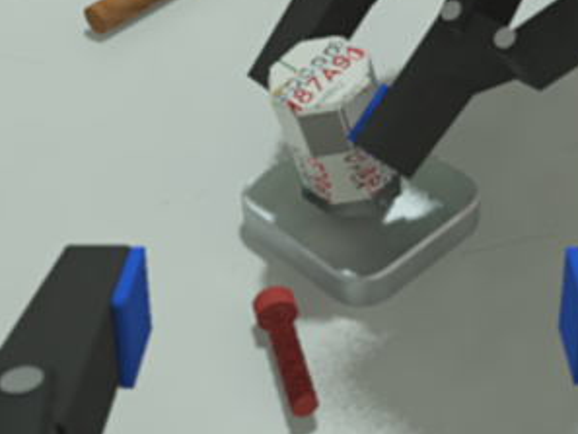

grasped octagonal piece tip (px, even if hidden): [352, 167]
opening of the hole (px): [352, 180]
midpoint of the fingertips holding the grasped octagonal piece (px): [326, 126]
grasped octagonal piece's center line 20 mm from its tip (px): [332, 113]
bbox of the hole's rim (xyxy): [303, 149, 401, 214]
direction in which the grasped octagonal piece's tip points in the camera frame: [0.15, 0.64, 0.75]
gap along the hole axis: 4 mm
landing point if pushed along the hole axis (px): [353, 180]
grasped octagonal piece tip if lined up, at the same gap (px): [352, 167]
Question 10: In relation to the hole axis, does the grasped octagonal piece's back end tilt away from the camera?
no
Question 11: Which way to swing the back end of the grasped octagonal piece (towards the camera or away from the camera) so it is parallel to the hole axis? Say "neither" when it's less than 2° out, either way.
away
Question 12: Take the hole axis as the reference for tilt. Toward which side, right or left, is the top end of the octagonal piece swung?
left
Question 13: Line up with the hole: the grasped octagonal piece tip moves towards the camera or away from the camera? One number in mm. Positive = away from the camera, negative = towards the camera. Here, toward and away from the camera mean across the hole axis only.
0
